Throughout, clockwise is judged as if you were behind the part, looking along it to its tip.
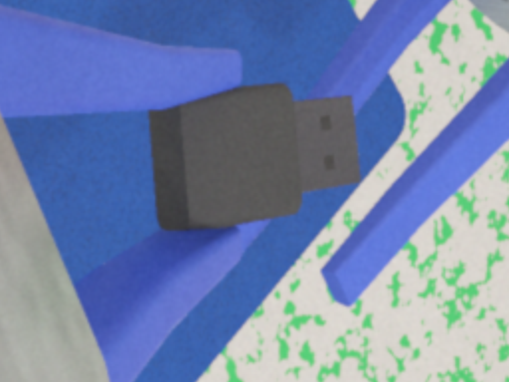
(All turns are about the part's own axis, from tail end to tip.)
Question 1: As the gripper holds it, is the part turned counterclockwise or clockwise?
Counterclockwise
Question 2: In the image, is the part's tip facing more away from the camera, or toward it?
Away
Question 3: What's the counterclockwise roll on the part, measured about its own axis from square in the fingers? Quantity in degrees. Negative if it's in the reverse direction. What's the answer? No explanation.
8
